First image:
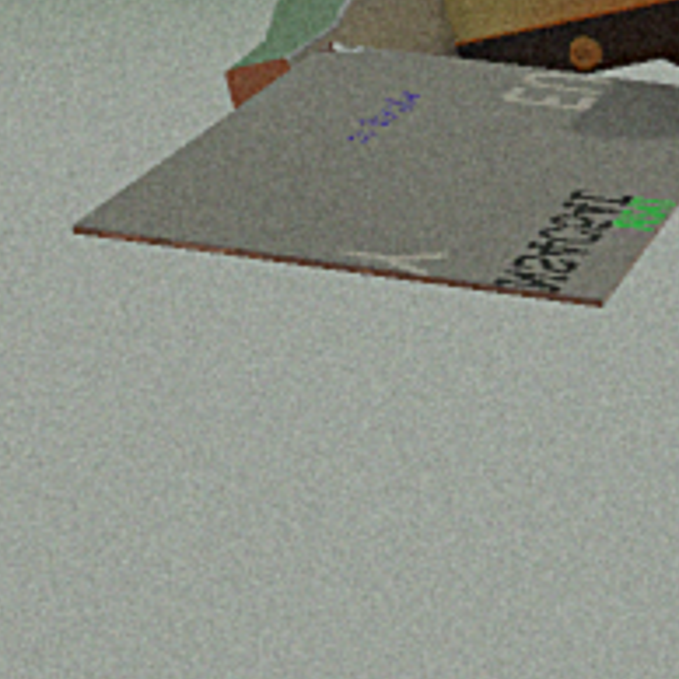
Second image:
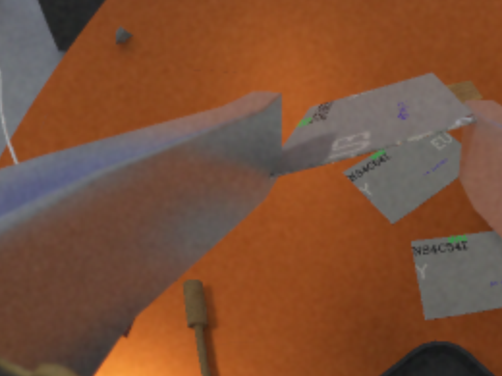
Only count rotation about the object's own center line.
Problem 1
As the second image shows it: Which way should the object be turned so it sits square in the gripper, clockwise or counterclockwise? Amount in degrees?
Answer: 18° clockwise
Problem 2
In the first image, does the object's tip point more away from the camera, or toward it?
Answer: toward
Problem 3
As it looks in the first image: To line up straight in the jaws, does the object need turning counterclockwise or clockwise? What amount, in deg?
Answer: 18° counterclockwise
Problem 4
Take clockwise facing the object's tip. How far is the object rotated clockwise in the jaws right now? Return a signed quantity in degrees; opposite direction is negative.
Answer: 18
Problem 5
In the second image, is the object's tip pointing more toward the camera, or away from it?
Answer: away
